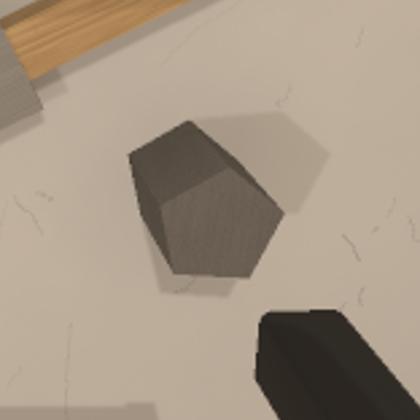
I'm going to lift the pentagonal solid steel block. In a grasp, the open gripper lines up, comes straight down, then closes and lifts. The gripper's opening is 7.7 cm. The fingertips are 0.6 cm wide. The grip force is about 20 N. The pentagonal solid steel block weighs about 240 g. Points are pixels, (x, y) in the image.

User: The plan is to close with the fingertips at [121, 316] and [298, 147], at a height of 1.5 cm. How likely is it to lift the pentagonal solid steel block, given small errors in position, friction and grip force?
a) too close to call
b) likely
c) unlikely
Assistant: b
